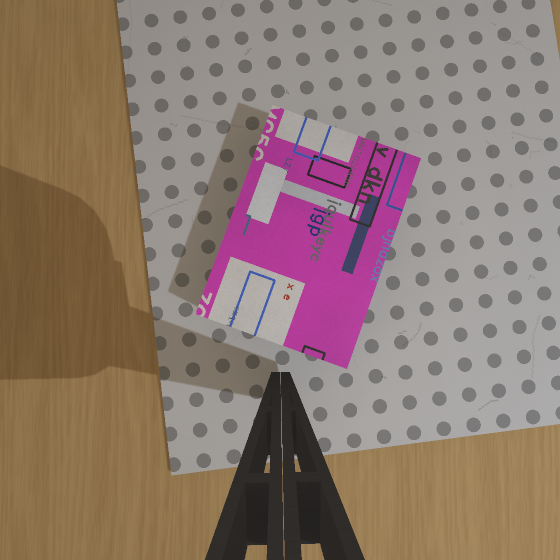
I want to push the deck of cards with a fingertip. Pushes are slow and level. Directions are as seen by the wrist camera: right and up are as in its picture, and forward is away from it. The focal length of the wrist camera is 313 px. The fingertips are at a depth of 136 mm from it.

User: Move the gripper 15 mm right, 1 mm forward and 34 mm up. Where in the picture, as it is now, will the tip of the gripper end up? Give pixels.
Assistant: (315, 310)

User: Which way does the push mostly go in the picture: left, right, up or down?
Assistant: up

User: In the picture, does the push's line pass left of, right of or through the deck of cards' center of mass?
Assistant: Right of it

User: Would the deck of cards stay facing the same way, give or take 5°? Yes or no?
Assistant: No
